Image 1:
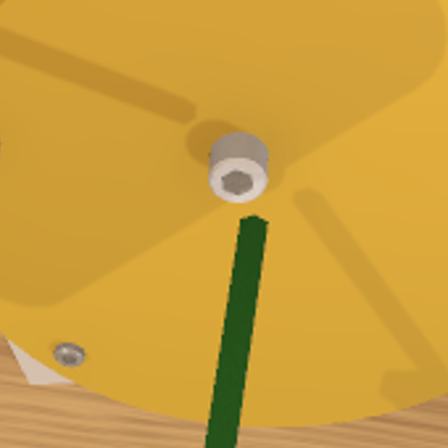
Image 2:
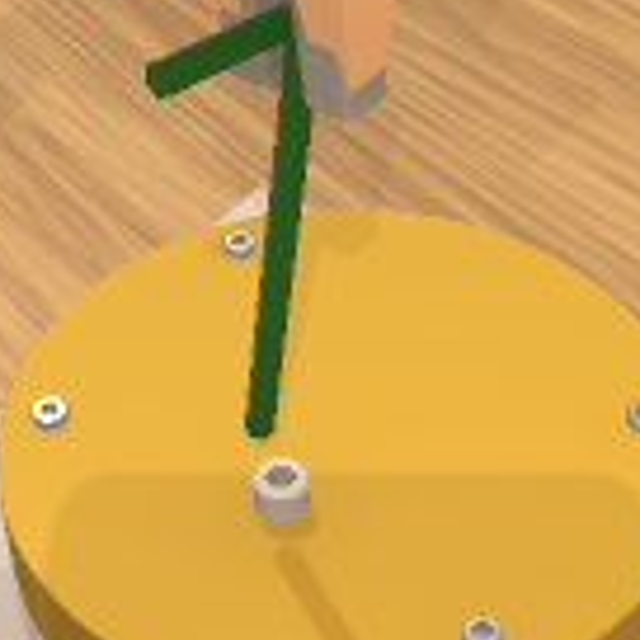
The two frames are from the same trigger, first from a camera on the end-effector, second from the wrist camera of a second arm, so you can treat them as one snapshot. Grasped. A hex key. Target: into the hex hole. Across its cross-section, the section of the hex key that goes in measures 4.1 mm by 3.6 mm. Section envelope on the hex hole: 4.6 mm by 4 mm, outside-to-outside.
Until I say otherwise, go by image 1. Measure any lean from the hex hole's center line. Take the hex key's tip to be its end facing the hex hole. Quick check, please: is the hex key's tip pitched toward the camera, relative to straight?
Yes
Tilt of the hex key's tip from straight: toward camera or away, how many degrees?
Toward, 5°
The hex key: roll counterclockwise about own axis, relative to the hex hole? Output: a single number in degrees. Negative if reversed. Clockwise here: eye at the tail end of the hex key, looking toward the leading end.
-8
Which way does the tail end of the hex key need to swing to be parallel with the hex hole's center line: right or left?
Right
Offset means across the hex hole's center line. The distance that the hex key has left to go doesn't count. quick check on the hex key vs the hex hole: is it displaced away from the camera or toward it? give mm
toward the camera, 1.3 mm
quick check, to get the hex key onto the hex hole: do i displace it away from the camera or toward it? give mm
away from the camera, 1.3 mm
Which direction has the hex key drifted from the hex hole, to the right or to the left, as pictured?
It has drifted to the right.
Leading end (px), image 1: [254, 223]
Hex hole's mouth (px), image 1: [237, 182]
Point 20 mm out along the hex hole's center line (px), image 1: [229, 302]
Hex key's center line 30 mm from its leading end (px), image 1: [222, 432]
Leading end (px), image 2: [258, 431]
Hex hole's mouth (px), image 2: [280, 476]
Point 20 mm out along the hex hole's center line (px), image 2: [276, 370]
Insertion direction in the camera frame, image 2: [0.02, 0.76, 0.65]
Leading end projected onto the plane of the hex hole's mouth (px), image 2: [260, 473]
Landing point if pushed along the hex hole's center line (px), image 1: [256, 176]
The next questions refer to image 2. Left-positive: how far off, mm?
2.7 mm
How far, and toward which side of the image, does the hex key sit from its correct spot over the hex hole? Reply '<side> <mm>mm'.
left 2.7mm
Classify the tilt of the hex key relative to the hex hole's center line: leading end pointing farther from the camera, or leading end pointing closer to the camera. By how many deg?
0°
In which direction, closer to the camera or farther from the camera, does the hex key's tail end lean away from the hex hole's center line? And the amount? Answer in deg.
0°
